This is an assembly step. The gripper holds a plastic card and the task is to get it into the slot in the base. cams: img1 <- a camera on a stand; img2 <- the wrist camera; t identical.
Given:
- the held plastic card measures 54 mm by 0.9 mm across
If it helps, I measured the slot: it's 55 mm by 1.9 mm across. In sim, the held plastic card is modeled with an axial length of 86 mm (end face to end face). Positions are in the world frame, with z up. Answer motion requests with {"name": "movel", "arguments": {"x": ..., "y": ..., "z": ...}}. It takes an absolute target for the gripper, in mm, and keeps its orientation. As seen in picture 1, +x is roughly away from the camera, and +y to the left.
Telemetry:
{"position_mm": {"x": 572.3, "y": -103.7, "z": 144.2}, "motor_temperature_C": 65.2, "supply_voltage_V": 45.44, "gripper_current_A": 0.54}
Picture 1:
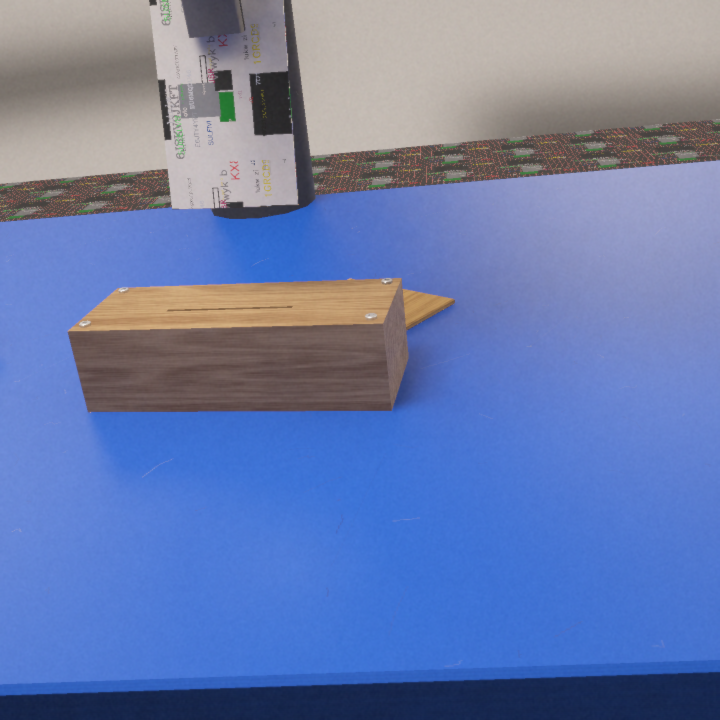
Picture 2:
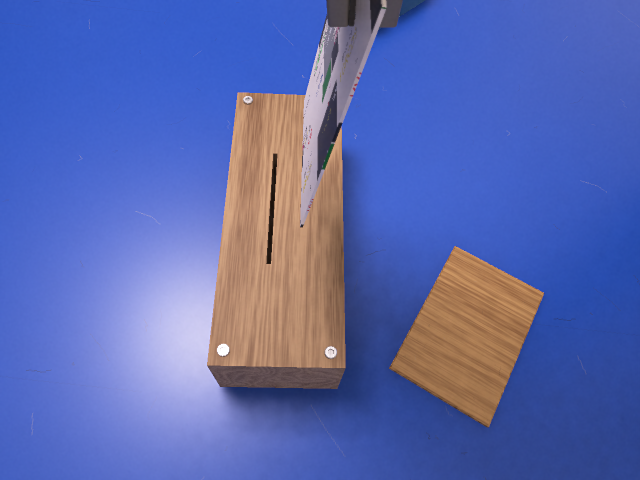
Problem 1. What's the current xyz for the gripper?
{"x": 572.3, "y": -103.7, "z": 144.2}
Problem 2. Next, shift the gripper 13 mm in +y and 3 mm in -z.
{"name": "movel", "arguments": {"x": 572.3, "y": -90.7, "z": 141.2}}
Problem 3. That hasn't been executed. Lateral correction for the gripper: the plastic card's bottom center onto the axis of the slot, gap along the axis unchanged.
{"name": "movel", "arguments": {"x": 561.4, "y": -95.7, "z": 144.2}}
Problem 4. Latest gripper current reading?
0.54 A
